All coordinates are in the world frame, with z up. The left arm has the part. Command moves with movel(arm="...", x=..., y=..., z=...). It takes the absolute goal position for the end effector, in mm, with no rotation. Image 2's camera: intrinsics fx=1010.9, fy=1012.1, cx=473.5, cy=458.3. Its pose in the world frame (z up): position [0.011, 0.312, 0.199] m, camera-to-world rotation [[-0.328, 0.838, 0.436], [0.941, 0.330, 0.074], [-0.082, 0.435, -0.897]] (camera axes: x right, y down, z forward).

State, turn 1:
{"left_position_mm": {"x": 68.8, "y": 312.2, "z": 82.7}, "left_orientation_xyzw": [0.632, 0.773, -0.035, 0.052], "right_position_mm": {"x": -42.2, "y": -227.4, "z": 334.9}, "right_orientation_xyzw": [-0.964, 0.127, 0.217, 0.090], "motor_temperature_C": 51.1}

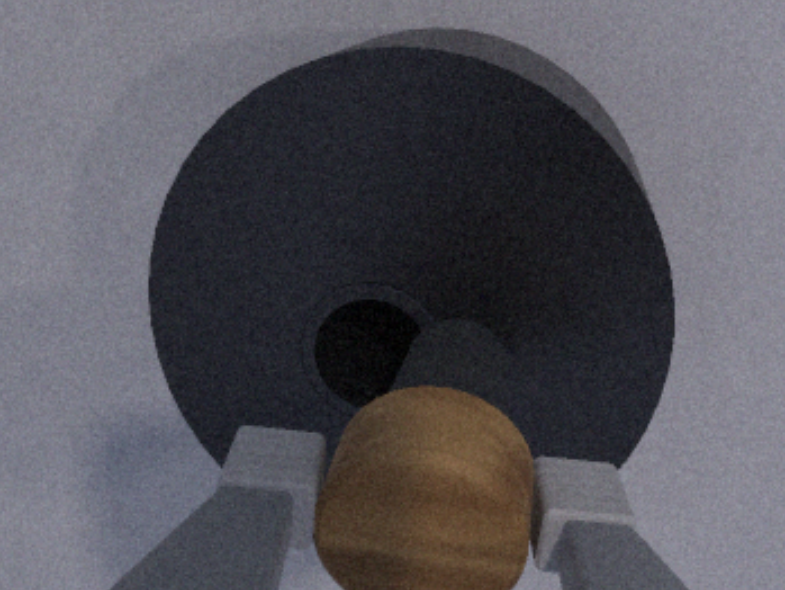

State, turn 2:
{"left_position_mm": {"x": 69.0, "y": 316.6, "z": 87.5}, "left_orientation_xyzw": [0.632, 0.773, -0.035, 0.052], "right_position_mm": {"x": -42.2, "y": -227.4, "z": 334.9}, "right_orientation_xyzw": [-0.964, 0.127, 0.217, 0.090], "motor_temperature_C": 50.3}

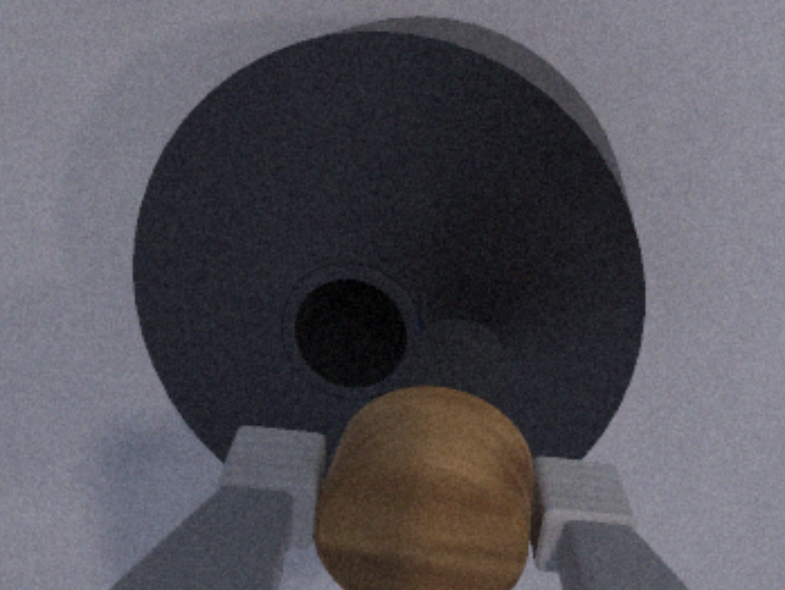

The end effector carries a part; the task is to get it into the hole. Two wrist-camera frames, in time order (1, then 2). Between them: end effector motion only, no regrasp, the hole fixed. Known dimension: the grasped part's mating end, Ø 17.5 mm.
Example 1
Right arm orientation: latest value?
[-0.964, 0.127, 0.217, 0.090]

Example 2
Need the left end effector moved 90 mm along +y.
movel(arm="left", x=69.0, y=406.6, z=87.5)
